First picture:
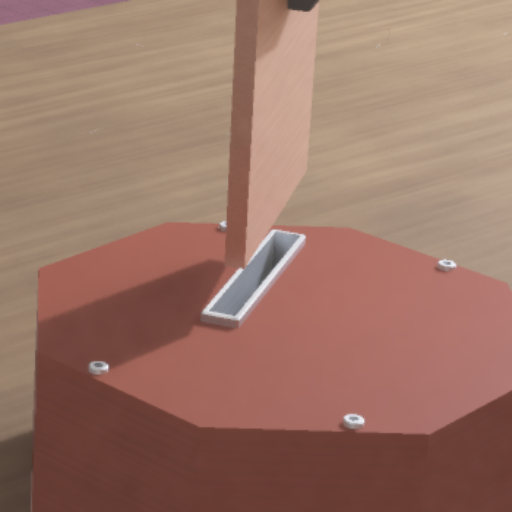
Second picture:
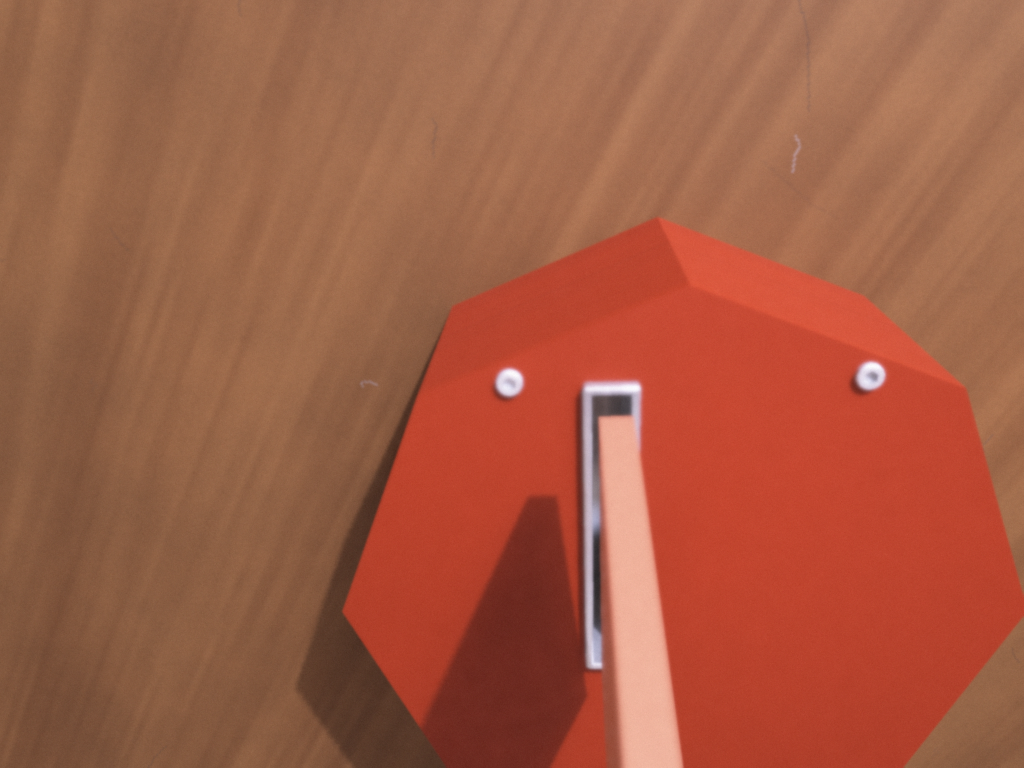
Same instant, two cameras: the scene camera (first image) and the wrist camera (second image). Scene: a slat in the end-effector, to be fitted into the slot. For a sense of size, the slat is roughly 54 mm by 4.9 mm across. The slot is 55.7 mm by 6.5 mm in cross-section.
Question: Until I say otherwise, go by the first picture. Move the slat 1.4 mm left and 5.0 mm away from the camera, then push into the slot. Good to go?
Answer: No. That move goes the wrong way. Tilt the slat's tail end 7° away from the camera, pivoting on its leading end. Move the slat 1.4 mm left and 5.0 mm towards the camera. Then push it straight in.
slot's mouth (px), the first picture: [256, 271]
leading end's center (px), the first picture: [267, 216]
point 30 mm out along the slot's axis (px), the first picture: [267, 154]
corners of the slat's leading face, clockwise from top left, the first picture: [287, 168], [306, 171], [244, 269], [224, 266]
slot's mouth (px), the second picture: [611, 540]
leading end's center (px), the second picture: [616, 558]
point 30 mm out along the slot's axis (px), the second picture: [622, 664]
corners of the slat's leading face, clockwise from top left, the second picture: [599, 416], [634, 415], [630, 674], [601, 674]
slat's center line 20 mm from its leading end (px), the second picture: [624, 661]
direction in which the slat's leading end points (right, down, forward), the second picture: [0.05, -0.51, 0.86]
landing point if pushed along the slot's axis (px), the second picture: [611, 515]
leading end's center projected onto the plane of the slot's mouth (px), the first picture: [262, 263]
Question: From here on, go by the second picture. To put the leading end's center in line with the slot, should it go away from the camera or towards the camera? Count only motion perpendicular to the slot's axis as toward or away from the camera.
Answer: away
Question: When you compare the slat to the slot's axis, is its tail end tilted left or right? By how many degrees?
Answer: 1° left
